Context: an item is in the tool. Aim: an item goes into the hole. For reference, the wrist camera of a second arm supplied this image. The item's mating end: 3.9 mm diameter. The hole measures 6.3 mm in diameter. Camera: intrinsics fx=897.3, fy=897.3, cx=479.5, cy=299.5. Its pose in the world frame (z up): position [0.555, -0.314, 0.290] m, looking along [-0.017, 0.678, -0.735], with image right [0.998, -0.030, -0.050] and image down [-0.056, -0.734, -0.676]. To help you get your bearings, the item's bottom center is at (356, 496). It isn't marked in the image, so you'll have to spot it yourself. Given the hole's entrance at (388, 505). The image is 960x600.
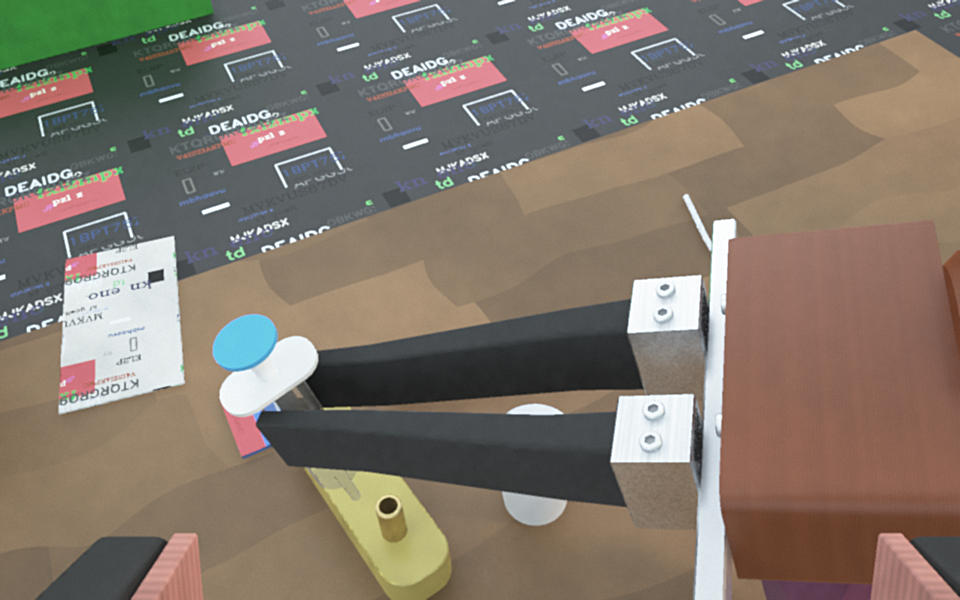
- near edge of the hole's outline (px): (390, 513)
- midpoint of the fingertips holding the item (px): (288, 409)
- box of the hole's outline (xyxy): [378, 497, 397, 514]
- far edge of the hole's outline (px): (385, 497)
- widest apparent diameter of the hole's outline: 20 px
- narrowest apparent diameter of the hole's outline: 17 px
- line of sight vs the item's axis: 33°
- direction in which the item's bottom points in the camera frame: [0.22, 0.61, 0.76]
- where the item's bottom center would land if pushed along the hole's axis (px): (358, 505)
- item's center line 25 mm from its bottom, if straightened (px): (343, 453)
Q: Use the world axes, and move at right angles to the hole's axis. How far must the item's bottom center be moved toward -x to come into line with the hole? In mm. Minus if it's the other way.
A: -9.6
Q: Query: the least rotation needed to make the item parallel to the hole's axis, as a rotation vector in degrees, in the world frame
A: [-3, 10, 0]
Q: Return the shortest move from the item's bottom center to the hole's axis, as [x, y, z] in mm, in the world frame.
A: [9.6, -0.7, 0.0]
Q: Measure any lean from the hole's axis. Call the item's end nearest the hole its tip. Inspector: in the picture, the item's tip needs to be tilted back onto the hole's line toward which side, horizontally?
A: Left
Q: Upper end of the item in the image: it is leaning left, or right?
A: left
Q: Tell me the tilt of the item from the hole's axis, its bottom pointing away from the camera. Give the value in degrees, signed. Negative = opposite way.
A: 0
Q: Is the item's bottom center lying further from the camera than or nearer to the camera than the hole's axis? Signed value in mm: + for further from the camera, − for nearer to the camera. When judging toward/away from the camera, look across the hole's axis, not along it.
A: 3.3
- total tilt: 10°
